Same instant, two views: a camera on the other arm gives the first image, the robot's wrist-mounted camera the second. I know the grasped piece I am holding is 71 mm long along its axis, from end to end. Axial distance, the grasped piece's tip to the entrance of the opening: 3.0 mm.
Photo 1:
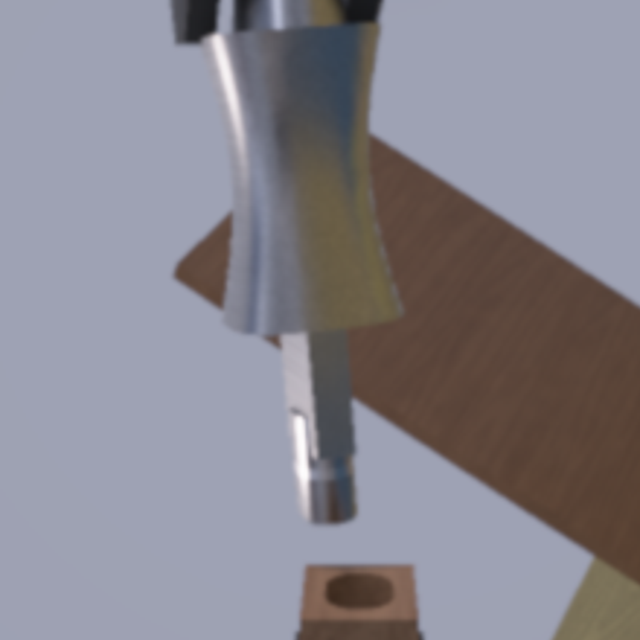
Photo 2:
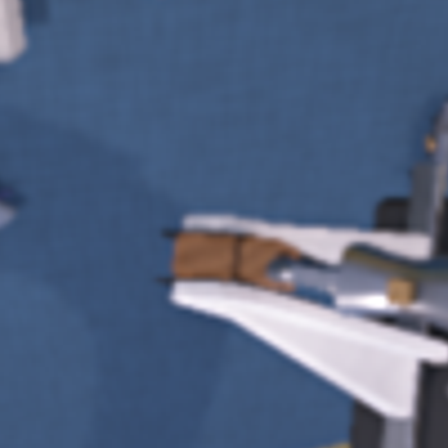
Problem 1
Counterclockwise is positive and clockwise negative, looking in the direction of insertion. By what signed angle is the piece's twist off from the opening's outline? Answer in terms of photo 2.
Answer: +17°
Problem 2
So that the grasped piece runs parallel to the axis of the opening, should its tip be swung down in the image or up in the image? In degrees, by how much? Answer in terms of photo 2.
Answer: Down, 4 degrees
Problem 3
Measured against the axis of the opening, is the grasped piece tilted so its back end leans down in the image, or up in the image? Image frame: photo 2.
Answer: Down
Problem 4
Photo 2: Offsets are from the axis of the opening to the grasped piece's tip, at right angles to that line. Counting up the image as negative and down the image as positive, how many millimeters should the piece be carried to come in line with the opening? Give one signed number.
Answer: -1 mm
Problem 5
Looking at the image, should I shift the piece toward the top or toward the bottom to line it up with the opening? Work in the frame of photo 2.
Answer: Shift it toward the top of the image.
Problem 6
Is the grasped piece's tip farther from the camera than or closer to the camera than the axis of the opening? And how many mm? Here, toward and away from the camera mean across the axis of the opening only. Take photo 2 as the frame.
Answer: Closer, 10 mm
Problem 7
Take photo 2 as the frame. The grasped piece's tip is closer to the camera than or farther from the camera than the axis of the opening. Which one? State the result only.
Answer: Closer
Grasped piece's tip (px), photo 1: (327, 514)
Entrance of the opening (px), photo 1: (359, 590)
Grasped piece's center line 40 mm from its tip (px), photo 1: (288, 35)
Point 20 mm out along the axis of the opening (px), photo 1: (359, 341)
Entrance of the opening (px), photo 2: (285, 264)
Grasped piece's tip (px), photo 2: (275, 268)
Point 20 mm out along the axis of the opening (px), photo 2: (376, 268)
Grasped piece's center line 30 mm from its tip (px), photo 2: (418, 287)
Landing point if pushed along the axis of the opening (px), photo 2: (261, 268)
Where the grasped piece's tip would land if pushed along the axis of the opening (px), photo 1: (328, 547)
